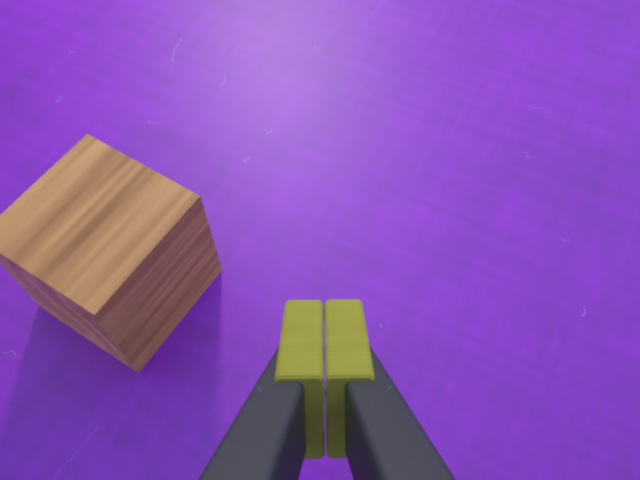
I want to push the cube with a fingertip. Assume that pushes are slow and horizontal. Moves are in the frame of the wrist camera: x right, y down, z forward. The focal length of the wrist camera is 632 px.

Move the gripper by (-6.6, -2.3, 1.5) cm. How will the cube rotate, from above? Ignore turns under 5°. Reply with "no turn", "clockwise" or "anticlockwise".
clockwise

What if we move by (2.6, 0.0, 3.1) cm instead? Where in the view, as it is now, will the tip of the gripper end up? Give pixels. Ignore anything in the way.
(412, 318)

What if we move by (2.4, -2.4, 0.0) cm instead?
(424, 235)

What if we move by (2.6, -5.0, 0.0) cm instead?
(429, 128)

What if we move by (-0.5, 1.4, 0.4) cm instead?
(302, 387)

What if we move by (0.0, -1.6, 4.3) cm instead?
(323, 261)

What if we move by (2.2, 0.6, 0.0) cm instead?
(416, 359)

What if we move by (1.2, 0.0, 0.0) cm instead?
(375, 334)
